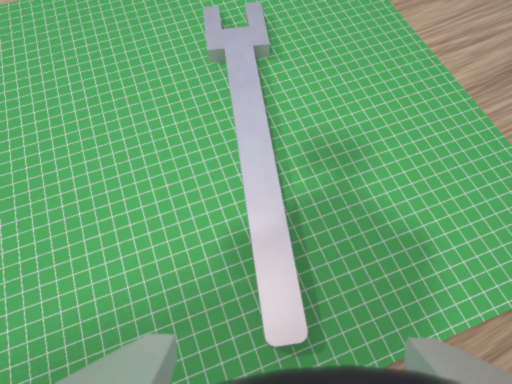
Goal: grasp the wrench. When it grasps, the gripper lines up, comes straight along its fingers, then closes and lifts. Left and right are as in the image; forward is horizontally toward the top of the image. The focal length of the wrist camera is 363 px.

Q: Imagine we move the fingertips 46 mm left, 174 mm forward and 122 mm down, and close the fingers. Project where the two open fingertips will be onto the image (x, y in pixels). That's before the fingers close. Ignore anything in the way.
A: [170, 119] and [248, 120]

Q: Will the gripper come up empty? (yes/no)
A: yes

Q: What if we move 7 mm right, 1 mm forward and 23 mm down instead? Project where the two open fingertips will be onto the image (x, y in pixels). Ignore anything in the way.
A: [210, 347] and [399, 350]

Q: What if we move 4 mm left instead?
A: [162, 346] and [391, 349]

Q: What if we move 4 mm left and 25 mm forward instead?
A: [172, 257] and [377, 260]

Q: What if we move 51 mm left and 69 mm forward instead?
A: [52, 138] and [225, 140]
